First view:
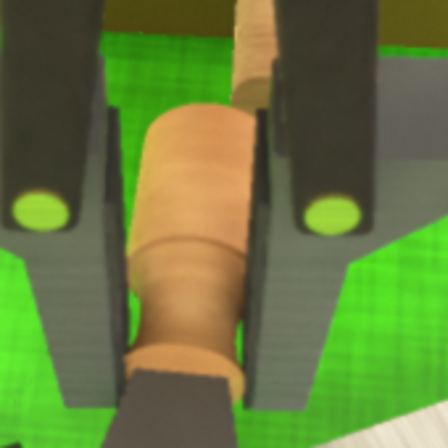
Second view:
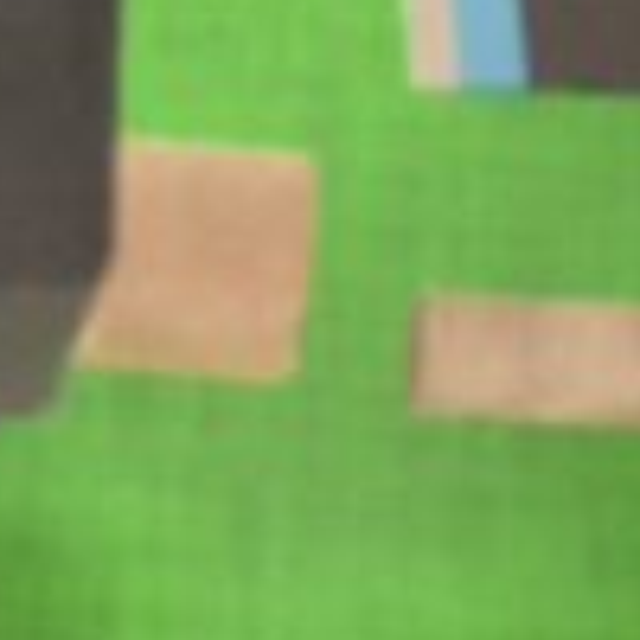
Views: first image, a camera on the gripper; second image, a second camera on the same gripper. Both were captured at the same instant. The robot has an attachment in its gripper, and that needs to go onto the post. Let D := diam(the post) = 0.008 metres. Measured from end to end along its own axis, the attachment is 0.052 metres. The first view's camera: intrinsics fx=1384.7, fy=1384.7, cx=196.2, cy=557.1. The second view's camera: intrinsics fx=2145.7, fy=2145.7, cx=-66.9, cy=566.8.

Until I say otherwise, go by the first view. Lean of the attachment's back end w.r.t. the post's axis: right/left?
left
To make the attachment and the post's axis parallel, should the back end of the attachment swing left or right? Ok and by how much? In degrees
right, 3 deg
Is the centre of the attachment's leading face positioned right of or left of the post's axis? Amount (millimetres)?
left, 5.9 mm
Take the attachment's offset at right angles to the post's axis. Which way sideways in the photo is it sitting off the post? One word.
left
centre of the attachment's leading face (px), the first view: (211, 150)
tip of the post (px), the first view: (265, 101)
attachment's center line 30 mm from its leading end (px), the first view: (182, 371)
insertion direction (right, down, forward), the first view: [0.05, -0.90, 0.43]
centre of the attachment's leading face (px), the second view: (297, 270)
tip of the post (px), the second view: (414, 352)
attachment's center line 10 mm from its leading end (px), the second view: (150, 255)
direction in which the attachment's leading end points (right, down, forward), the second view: [0.99, 0.11, -0.06]
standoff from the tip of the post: 7.8 mm
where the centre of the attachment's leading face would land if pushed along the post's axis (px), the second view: (412, 277)
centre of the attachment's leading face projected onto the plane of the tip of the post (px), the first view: (214, 98)
